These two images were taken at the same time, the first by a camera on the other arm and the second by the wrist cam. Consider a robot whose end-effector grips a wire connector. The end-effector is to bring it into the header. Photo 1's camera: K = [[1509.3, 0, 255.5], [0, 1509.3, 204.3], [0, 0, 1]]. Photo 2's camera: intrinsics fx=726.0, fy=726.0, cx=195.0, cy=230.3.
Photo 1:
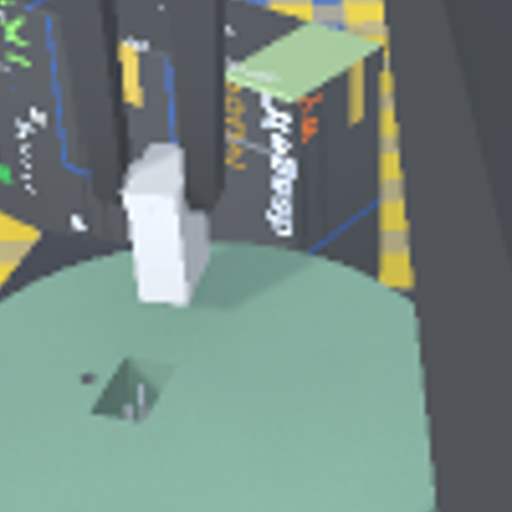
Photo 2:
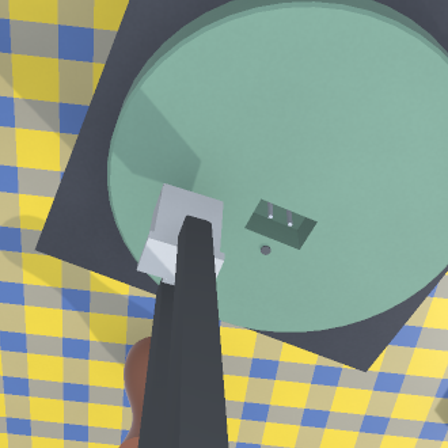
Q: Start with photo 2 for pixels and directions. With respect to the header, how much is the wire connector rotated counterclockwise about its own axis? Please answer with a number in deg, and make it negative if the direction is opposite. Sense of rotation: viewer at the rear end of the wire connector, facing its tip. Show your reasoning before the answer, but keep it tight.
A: Across its tip, its midline runs from (158, 196) to (217, 214)
Matched to the header, that would run from (159, 194) to (216, 216)
So it's rolled about 5° counterclockwise
=> +5
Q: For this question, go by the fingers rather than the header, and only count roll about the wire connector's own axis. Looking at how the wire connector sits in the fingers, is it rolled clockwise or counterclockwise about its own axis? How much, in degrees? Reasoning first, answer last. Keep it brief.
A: Across its tip, its midline runs from (158, 196) to (217, 214)
Square in the fingers, that would run from (158, 196) to (217, 214)
So it's rolled about 0°
=> 0°
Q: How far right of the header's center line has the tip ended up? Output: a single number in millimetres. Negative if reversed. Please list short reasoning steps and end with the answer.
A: Tip at (188, 205), header at (280, 225)
Gap along the axis ≈ 4.1 mm
Pushed straight in, it lands at (189, 194)
Its miss has a component of 91.6 px left
Scale that way ≈ 5.25 px/mm
Offset = 91.6 / 5.25 = 17.4 mm
=> -17.4
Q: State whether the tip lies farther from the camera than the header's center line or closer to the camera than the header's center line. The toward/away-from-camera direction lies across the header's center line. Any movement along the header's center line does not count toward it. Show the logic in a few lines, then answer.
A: Photo 2: tip at (188, 205), header at (280, 225)
Photo 1: tip at (175, 280), header at (134, 388)
Let g be the gap along the axis, d the offset away from photo 2's camera, and s the offset to the right in photo 2
s ≈ -17.4 mm
In photo 2 it looks -4.8 mm out along the axis: 0.55 g + 0.83 d + 0.09 s = -4.8
In photo 1 it looks 14.0 mm out along the axis: 0.78 g + 0.02 d - 0.63 s = 14.0
Solving: g = 4.1 mm, d = -6.6 mm
=> closer
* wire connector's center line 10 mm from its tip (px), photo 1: (168, 218)
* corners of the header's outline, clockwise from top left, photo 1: (126, 355), (177, 365), (143, 423), (89, 412)
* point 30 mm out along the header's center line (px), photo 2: (288, 329)
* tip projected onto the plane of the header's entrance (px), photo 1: (177, 304)
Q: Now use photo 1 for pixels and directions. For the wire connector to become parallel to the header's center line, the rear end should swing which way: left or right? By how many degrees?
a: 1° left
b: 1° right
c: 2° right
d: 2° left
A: c
